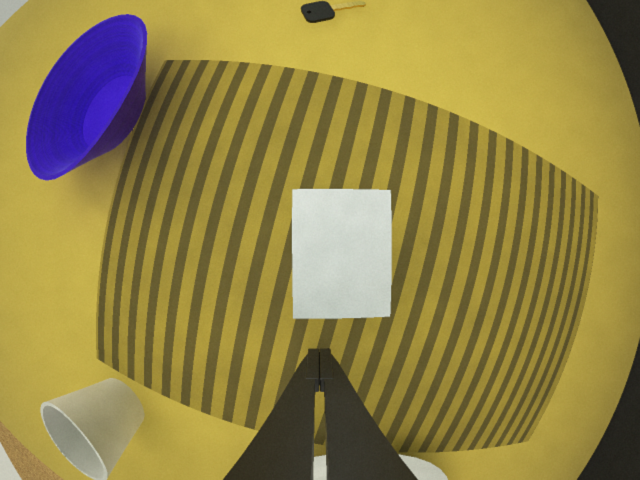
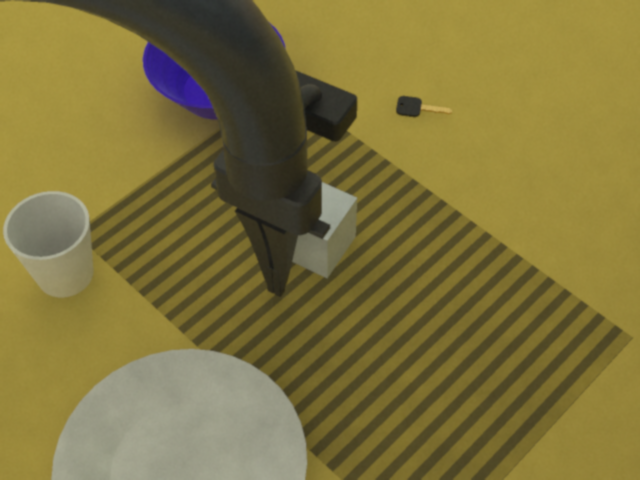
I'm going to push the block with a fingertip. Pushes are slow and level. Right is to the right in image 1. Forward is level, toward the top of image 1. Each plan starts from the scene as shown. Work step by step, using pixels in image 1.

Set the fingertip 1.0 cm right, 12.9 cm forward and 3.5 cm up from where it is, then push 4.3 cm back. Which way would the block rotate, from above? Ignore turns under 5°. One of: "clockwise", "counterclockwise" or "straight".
Center of mass: [337, 251]
Path: [338, 125] to [340, 210]
The line of the push goes through the center of mass.
That leaves almost no lever to turn it.
Answer: straight

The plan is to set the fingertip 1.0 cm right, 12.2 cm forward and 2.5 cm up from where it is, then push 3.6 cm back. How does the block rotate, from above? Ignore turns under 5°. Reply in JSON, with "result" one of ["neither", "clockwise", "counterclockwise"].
Center of mass: [337, 251]
Path: [337, 145] to [338, 212]
The line of the push goes through the center of mass.
That leaves almost no lever to turn it.
Answer: {"result": "neither"}

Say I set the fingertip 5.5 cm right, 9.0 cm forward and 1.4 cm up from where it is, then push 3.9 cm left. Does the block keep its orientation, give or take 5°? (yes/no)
Center of mass: [337, 251]
Path: [415, 209] to [348, 207]
Looking along the push, its line passes 2.4 cm right of the center of mass.
Pushing on the right turns it counterclockwise.
Answer: no

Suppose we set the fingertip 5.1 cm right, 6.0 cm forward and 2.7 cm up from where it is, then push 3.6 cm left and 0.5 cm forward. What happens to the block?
Center of mass: [337, 251]
Path: [418, 262] to [349, 253]
The line of the push goes through the center of mass.
That leaves almost no lever to turn it.
Answer: It slides along with almost no turn.

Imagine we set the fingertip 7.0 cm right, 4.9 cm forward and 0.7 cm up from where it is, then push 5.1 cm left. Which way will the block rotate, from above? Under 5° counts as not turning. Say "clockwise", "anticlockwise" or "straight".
Center of mass: [337, 251]
Path: [434, 278] to [352, 280]
Looking along the push, its line passes 1.7 cm left of the center of mass.
Pushing on the left turns it clockwise.
Answer: clockwise

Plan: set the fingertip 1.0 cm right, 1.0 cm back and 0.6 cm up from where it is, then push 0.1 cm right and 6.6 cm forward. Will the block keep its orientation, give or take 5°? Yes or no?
Center of mass: [337, 251]
Path: [334, 371] to [336, 267]
Looking along the push, its line passes 0.1 cm right of the center of mass.
That leaves almost no lever to turn it.
Answer: Yes

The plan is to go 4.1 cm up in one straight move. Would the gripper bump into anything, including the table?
Path of the gripper's tip: [319, 354] to [319, 386]
Height above the table: 0.9 cm to 5.0 cm
Nothing is in the way.
Answer: No.

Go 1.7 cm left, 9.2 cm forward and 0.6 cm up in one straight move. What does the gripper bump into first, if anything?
Path of the gripper's tip: [319, 354] to [290, 206]
Height above the table: 0.9 cm to 1.4 cm
After 3.6 cm, a finger hits the block at [299, 317].
Answer: The block
